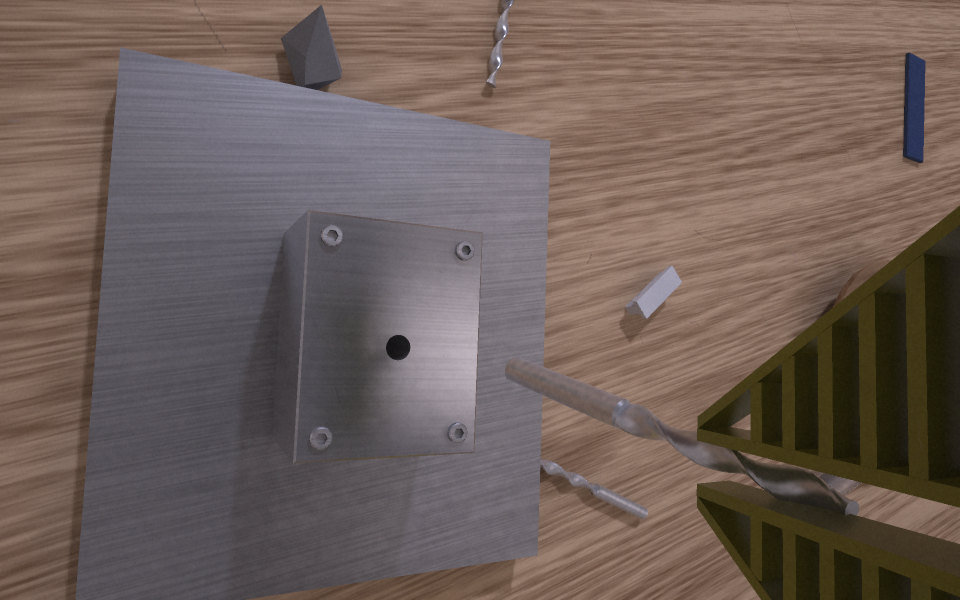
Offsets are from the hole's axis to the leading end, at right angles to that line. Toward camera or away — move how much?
11.2 mm toward the camera.
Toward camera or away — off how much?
11.2 mm away from the camera.
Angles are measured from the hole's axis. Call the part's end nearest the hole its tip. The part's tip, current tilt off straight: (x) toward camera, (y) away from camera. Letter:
x
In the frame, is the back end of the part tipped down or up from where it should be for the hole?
down
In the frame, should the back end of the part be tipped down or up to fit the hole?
up
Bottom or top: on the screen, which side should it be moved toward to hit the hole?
top
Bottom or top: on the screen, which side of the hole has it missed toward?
bottom
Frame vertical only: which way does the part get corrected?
Toward the top
